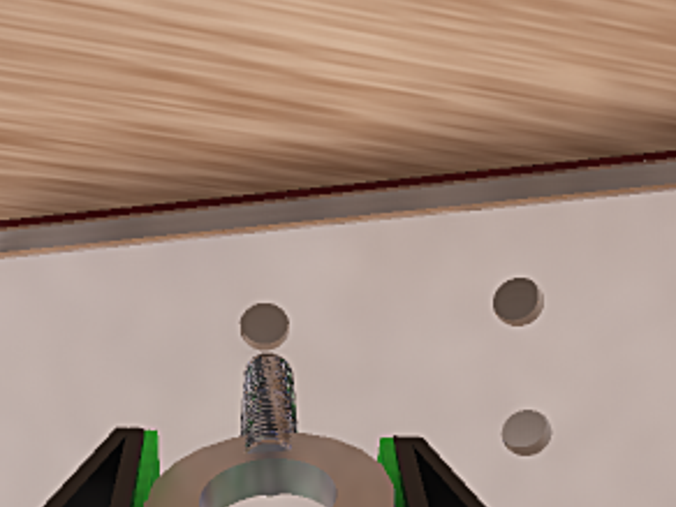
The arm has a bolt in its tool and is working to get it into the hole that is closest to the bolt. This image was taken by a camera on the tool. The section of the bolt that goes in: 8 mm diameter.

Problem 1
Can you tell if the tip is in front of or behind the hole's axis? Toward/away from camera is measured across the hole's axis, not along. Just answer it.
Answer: behind

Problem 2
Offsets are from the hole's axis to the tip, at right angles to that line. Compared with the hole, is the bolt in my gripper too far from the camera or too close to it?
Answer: It's too far from the camera.
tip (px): (268, 375)
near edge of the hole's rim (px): (263, 302)
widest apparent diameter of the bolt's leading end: 48 px
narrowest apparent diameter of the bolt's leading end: 45 px
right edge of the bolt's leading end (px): (292, 374)
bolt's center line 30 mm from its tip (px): (269, 478)
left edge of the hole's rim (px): (239, 327)
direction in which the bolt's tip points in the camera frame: [0.04, -0.16, 0.99]
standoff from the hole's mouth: 14.5 mm
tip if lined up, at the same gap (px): (265, 360)
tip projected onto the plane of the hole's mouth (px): (267, 339)
